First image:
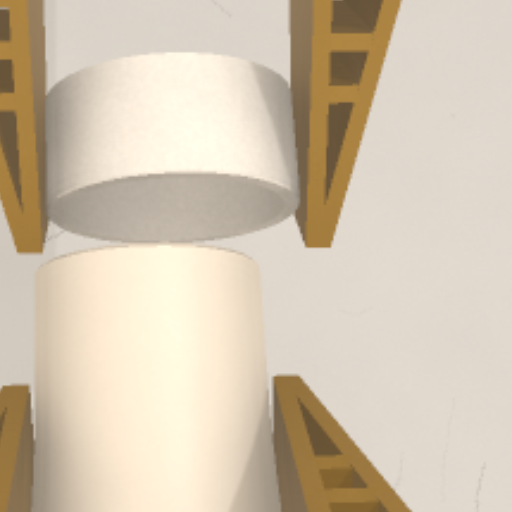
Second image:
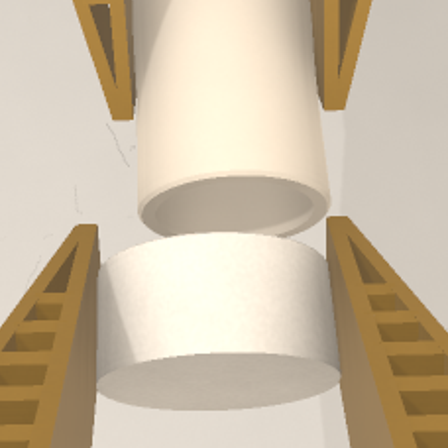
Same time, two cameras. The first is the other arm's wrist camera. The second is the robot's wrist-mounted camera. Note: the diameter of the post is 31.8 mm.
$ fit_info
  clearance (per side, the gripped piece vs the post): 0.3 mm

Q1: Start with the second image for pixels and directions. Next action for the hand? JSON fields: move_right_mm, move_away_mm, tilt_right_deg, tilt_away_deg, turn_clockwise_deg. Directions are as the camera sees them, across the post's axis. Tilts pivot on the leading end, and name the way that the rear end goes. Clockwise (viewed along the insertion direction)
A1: {"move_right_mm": 4.1, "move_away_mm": -1.8, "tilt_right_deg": 0, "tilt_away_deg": 0, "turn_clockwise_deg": 0}
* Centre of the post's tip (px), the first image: (146, 270)
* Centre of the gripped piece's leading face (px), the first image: (172, 211)
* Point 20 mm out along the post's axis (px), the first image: (141, 137)
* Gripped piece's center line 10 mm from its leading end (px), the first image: (170, 146)
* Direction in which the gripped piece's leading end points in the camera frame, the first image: [0.03, 0.93, -0.36]
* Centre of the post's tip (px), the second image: (234, 213)
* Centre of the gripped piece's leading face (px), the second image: (212, 272)
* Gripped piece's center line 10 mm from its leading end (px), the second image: (215, 336)
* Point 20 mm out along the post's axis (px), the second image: (243, 338)
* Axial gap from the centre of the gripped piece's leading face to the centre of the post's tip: 9 mm
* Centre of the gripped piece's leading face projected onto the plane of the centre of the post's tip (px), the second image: (209, 218)
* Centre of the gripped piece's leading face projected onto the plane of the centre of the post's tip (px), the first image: (175, 272)
